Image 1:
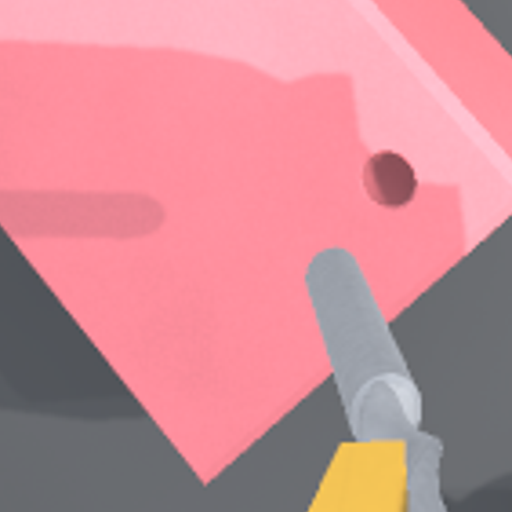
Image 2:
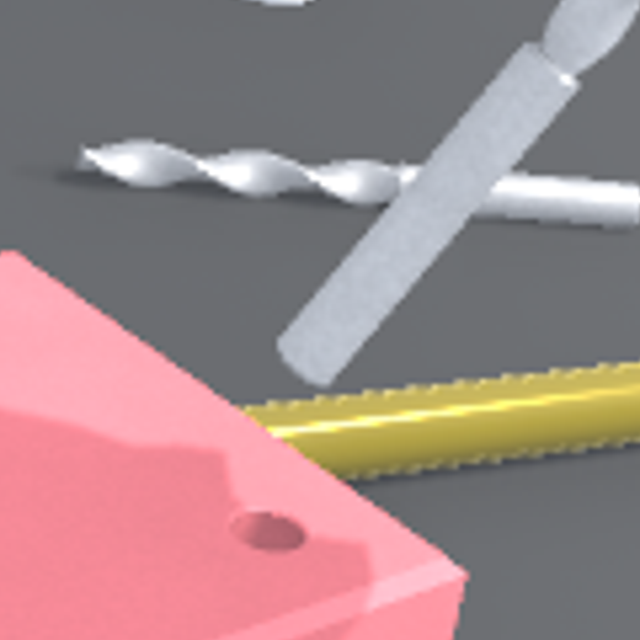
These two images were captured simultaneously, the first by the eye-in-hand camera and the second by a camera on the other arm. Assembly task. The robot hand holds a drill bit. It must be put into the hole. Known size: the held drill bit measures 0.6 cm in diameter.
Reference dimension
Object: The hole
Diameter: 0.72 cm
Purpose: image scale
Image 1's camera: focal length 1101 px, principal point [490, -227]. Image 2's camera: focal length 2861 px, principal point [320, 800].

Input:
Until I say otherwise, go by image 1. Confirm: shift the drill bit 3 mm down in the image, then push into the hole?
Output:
No. That move goes the wrong way. Swing the drill bit's back end 29° left and 9° down in the image, pivoting on its leading end. Shift the drill bit 3 mm up in the image. Then slide it straight in.
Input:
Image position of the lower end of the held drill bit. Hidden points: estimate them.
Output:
[331, 273]
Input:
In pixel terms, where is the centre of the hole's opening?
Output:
[387, 180]
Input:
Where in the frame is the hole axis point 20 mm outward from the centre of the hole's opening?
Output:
[327, 252]
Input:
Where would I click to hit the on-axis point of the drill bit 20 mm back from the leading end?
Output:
[358, 343]
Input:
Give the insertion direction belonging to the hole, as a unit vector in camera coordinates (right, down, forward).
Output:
[0.24, -0.04, 0.97]
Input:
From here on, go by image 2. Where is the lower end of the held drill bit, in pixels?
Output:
[298, 367]
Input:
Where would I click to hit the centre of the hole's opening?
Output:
[267, 528]
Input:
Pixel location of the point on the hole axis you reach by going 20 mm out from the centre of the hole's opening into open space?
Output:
[301, 341]
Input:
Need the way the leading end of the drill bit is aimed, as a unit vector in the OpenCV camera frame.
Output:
[-0.63, 0.69, 0.35]
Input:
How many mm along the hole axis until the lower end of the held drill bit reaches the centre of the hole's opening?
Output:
19 mm
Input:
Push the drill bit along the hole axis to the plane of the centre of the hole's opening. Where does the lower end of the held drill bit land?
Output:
[266, 544]
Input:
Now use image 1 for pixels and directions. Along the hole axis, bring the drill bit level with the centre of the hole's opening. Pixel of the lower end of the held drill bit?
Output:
[388, 203]
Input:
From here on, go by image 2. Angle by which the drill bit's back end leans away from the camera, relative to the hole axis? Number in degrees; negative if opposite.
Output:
+11
